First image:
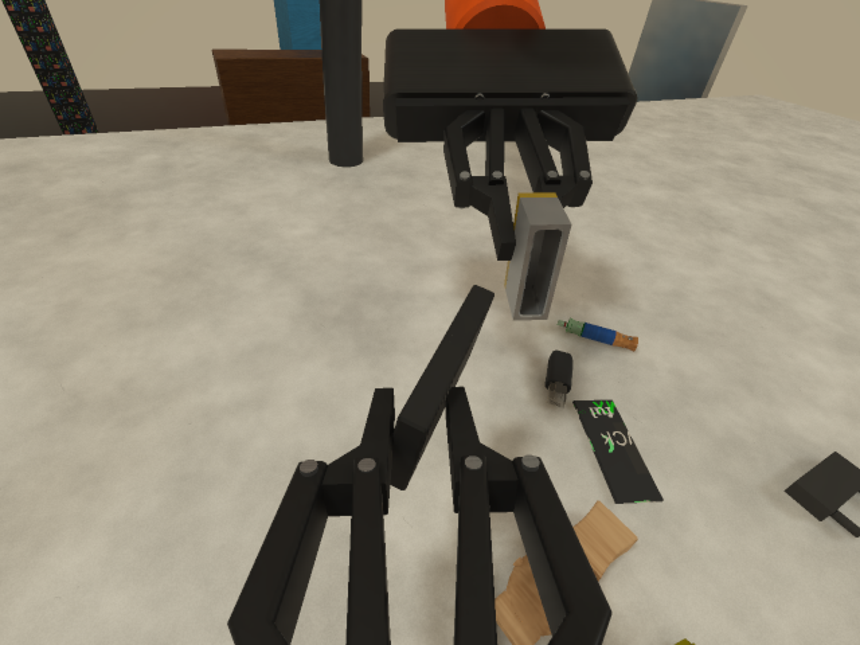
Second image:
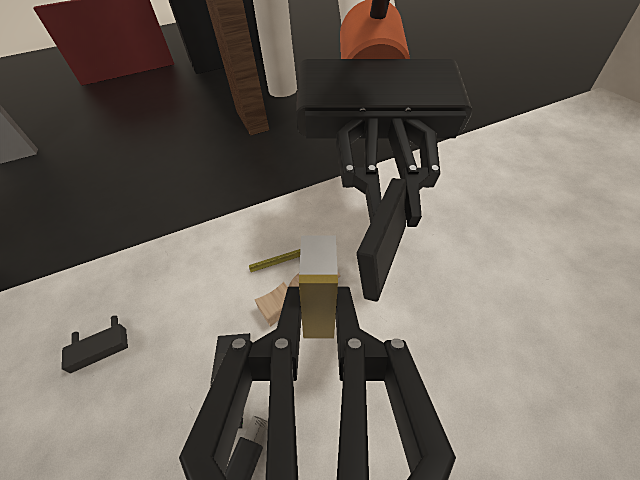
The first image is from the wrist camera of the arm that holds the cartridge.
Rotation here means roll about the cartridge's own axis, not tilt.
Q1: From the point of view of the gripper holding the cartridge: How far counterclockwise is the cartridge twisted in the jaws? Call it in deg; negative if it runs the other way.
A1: -12
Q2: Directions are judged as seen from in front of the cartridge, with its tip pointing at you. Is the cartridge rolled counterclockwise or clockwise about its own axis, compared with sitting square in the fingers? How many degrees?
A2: Counterclockwise, 12°
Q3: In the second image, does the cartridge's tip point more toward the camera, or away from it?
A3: Toward
